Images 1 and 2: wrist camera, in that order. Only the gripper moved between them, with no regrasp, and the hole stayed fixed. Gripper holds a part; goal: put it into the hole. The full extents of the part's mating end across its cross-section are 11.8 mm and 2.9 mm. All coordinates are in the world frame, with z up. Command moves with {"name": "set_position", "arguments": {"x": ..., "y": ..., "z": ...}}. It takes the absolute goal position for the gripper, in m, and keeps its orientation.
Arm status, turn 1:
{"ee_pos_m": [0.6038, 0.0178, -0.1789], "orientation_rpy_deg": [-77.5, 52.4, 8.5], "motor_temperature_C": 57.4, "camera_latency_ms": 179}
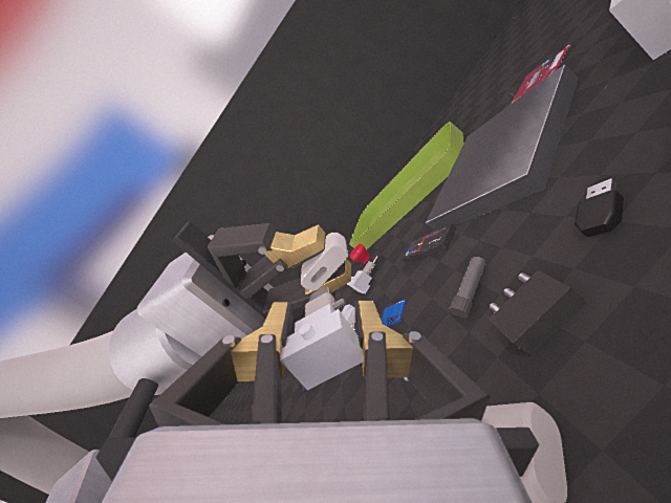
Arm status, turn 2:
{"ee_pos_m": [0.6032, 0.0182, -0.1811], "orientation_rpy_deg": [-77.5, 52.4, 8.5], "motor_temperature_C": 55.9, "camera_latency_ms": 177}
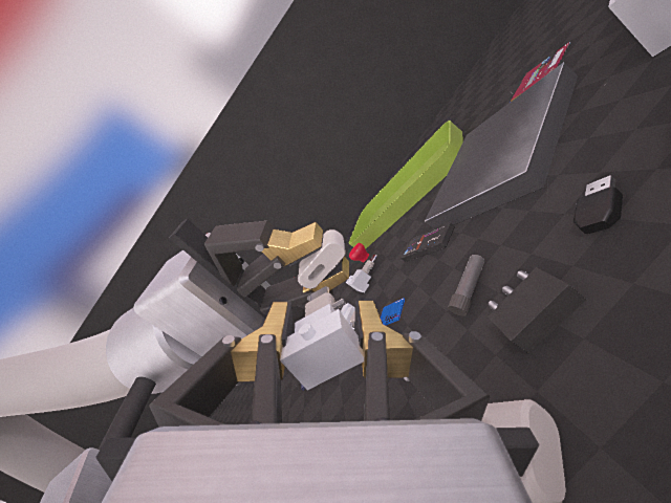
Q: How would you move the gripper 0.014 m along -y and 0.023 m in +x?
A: {"name": "set_position", "arguments": {"x": 0.6262, "y": 0.0042, "z": -0.1811}}
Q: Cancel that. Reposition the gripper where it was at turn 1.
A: {"name": "set_position", "arguments": {"x": 0.6038, "y": 0.0178, "z": -0.1789}}
